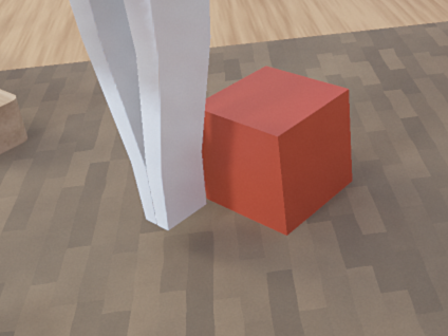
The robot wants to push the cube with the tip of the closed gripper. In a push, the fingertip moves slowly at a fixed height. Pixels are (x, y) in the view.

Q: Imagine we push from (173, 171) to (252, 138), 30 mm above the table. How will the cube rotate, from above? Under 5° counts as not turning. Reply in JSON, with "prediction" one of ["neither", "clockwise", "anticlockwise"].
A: {"prediction": "neither"}
